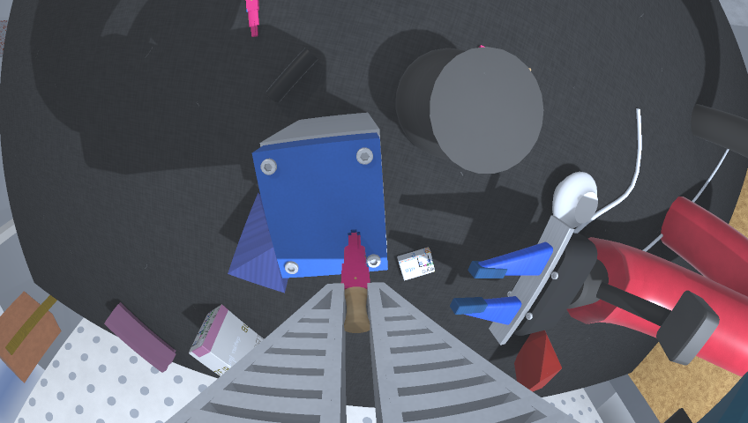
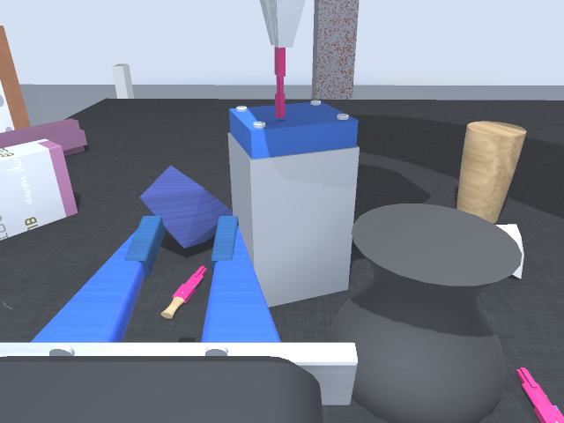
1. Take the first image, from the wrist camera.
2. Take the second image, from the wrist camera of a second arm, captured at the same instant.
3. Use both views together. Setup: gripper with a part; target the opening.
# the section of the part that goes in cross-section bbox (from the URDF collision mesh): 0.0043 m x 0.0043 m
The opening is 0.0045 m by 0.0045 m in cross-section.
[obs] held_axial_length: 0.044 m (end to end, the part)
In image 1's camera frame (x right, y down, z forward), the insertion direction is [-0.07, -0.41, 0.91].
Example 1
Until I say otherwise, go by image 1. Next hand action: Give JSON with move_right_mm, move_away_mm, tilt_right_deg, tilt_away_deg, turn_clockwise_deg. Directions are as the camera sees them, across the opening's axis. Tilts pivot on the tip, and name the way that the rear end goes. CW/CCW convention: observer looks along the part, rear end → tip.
{"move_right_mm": 0.0, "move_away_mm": 0.0, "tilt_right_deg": 0, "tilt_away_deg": 0, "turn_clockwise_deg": -5}
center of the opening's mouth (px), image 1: (354, 235)
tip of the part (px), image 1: (354, 237)
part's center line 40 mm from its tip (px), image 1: (356, 315)
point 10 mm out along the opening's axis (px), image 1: (354, 249)
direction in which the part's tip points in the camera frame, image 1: [-0.07, -0.41, 0.91]
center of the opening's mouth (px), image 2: (280, 120)
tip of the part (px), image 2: (280, 116)
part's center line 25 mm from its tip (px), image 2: (279, 61)
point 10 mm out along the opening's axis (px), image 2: (280, 99)
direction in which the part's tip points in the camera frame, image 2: [0.00, 0.90, 0.44]
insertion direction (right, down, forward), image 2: [0.01, 0.90, 0.44]
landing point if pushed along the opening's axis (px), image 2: (280, 120)
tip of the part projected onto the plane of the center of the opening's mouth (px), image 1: (354, 234)
